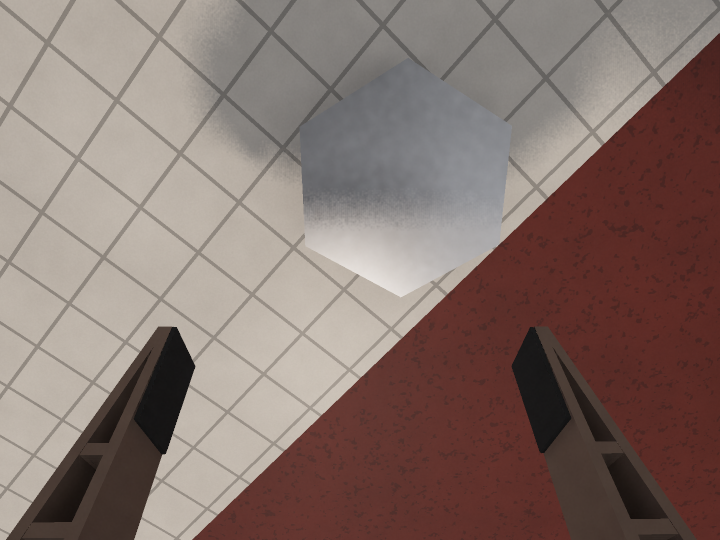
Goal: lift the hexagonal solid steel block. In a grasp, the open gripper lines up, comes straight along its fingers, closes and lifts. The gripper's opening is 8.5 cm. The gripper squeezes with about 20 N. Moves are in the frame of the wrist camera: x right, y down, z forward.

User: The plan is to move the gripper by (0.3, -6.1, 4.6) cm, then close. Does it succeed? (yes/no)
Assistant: no

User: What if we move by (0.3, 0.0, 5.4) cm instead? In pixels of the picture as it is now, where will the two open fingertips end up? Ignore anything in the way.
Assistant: (255, 320) and (472, 320)

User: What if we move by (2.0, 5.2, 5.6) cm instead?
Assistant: (298, 451) and (513, 450)
